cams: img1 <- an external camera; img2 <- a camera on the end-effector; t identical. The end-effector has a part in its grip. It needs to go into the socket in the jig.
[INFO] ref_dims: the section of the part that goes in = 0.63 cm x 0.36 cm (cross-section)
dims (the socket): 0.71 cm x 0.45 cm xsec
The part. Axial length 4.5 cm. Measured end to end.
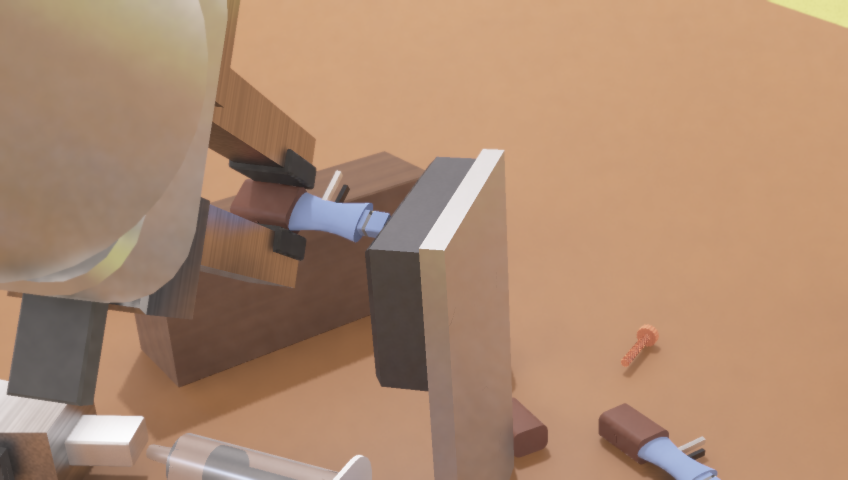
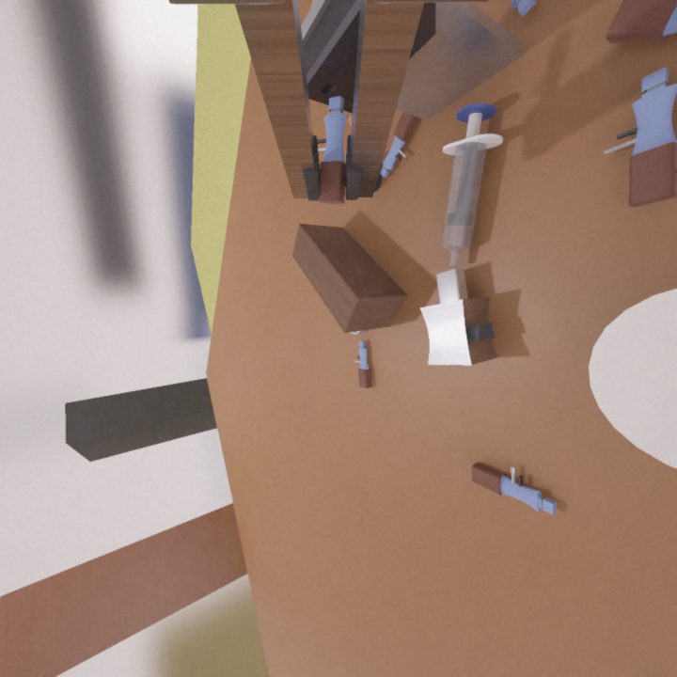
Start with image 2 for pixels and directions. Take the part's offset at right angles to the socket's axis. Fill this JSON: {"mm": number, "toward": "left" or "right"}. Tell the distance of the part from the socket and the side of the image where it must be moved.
{"mm": 3.9, "toward": "left"}
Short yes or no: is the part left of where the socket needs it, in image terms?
No
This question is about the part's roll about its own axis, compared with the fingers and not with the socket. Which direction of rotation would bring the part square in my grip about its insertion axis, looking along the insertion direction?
Clockwise
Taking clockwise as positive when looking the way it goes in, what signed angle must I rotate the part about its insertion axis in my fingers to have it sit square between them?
27°
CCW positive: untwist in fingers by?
-27°
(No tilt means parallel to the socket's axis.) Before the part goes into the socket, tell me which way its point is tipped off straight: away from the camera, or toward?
Toward
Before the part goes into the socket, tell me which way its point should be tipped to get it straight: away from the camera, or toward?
Away
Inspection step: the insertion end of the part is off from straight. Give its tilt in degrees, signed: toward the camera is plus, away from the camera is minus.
10°
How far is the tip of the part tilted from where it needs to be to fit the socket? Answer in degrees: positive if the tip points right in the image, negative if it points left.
+7°
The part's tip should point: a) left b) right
a
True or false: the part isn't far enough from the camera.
True
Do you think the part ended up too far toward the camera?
Yes
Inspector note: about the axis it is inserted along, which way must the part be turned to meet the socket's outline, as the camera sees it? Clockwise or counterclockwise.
counterclockwise
